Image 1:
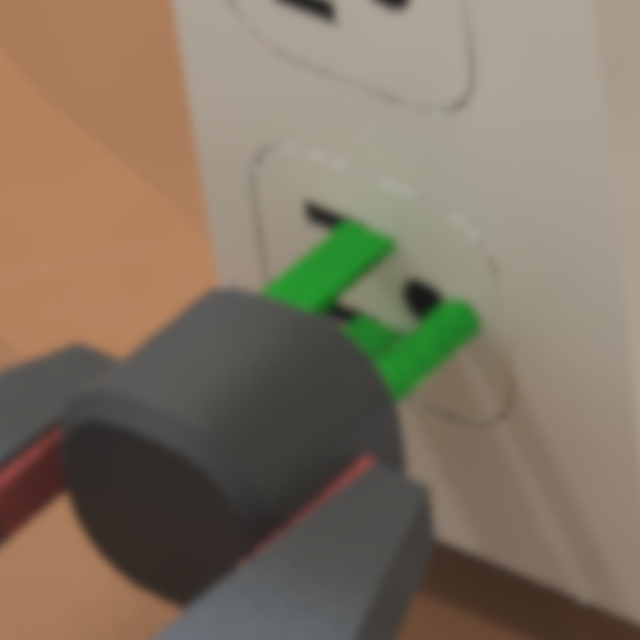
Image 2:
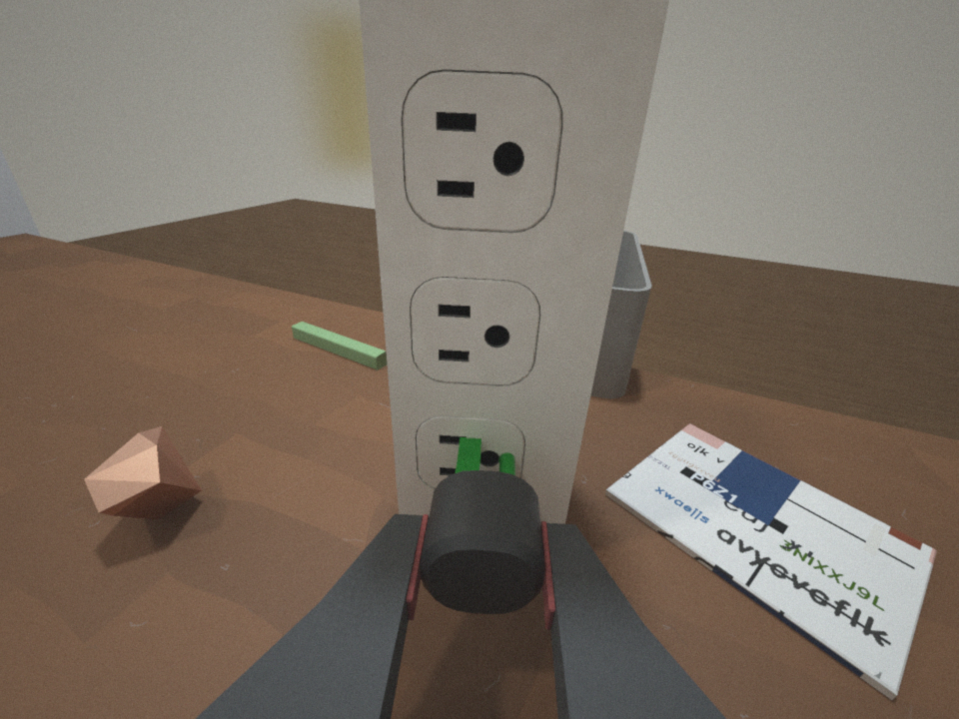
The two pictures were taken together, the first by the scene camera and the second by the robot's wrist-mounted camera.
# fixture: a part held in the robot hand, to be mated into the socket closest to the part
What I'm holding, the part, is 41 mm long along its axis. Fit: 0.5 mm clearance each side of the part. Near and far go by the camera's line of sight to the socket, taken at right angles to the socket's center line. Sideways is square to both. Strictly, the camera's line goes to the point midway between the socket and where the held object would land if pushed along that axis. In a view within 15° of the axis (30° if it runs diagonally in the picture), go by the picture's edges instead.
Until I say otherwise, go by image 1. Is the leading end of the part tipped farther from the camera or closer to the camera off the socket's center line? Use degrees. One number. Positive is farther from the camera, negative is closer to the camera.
0

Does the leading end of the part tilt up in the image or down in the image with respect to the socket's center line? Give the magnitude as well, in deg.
0°

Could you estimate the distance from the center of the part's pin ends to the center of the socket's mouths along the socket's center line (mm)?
0 mm

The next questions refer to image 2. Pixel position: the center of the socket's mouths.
(469, 457)

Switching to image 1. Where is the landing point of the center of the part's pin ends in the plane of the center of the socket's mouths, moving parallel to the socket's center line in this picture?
(421, 295)

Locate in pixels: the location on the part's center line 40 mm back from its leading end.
(162, 517)

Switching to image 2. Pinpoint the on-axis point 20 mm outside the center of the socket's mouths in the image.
(464, 510)

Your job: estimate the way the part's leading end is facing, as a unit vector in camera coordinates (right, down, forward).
[0.05, -0.49, 0.87]

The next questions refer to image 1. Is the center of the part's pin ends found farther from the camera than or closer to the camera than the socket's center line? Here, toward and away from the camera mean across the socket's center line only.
closer

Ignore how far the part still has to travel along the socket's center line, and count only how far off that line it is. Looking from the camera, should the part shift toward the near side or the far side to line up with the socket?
Far side

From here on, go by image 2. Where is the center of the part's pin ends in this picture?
(487, 456)

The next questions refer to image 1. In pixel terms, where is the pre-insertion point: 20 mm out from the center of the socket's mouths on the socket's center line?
(255, 393)

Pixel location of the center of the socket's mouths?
(381, 286)

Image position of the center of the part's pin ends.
(421, 296)

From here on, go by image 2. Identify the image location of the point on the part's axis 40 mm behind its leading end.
(481, 581)

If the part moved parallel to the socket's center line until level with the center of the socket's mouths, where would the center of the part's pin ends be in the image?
(487, 456)
